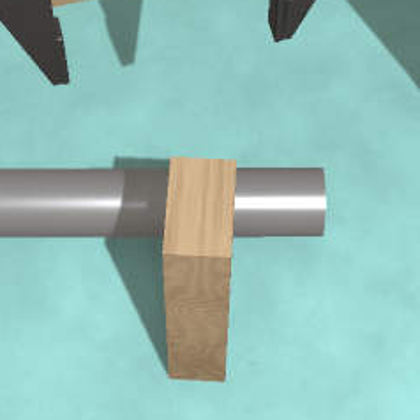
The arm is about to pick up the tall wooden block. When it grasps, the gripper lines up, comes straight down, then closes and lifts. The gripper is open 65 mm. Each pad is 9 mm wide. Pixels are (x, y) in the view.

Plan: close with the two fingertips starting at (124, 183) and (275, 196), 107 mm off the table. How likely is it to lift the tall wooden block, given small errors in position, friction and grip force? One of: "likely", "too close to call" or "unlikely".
likely
